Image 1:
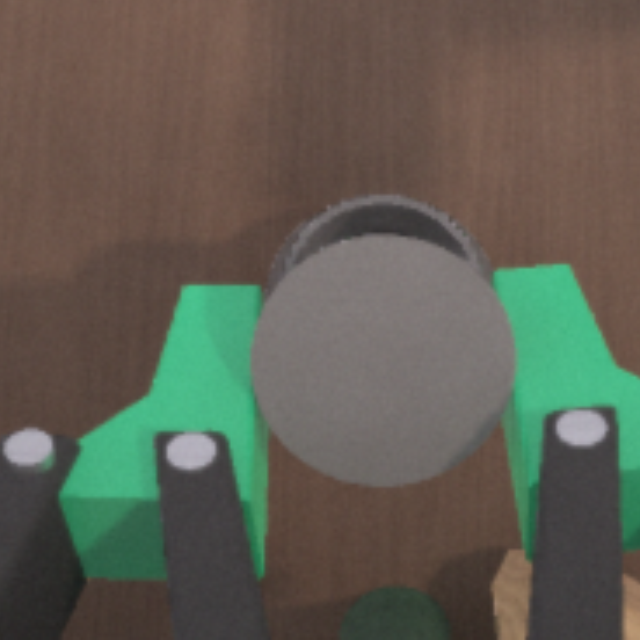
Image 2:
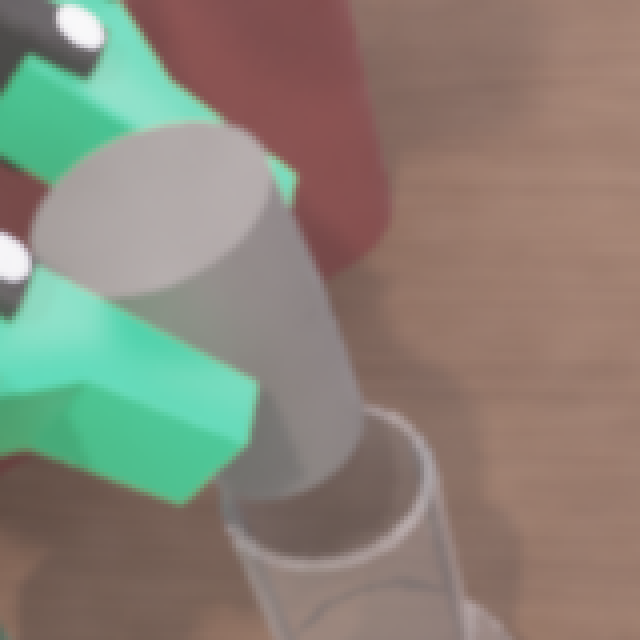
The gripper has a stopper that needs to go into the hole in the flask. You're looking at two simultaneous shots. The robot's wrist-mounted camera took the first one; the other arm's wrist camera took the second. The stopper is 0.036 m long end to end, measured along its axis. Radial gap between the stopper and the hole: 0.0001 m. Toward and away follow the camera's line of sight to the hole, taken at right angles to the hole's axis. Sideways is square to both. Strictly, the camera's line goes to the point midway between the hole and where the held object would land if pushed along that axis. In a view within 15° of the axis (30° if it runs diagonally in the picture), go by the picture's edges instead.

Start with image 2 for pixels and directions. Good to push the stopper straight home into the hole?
Not yet. Swing the stopper's tail end 8.2° to the right, pivoting on its leading end. Move the stopper 3 mm to the right and 3 mm nearer to the camera. Then slide it straight in.
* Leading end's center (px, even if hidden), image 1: (371, 322)
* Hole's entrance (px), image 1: (382, 293)
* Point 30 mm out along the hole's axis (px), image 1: (382, 280)
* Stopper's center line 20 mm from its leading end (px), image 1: (377, 342)
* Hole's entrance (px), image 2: (327, 481)
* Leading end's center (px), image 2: (283, 432)
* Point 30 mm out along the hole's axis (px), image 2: (269, 302)
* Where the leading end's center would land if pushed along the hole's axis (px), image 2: (297, 473)
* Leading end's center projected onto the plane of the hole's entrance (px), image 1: (371, 323)
